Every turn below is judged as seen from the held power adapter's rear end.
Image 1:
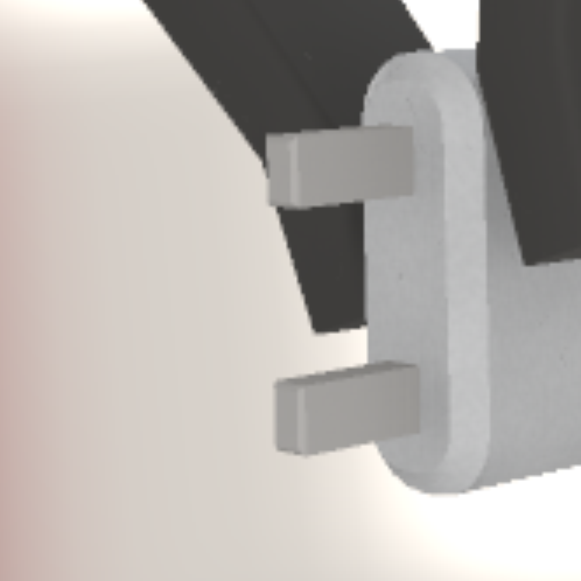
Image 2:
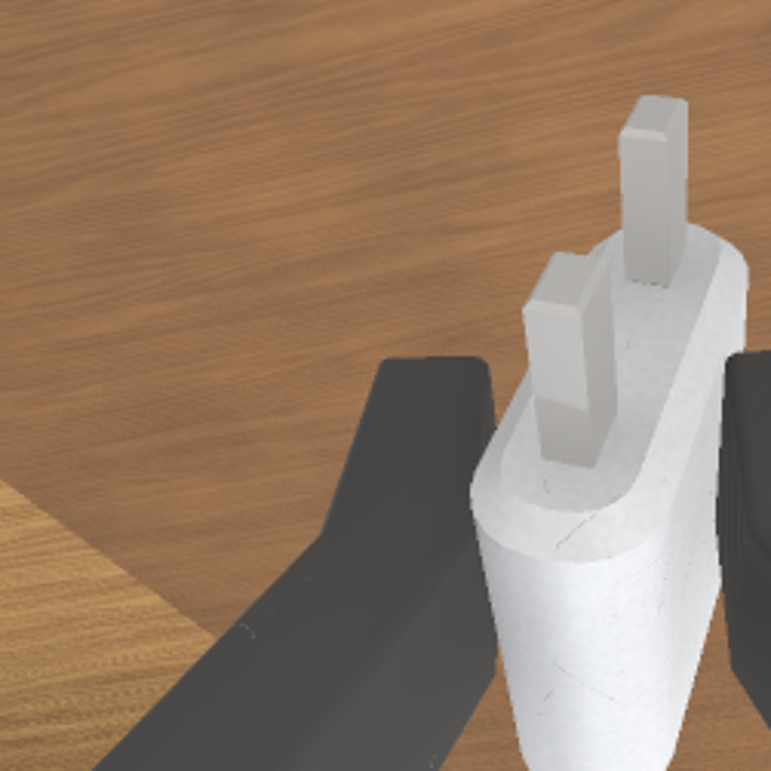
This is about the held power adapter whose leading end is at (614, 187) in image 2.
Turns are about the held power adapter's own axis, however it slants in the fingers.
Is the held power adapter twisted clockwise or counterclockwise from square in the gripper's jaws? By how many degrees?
18 degrees counterclockwise
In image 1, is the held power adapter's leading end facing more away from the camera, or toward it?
toward
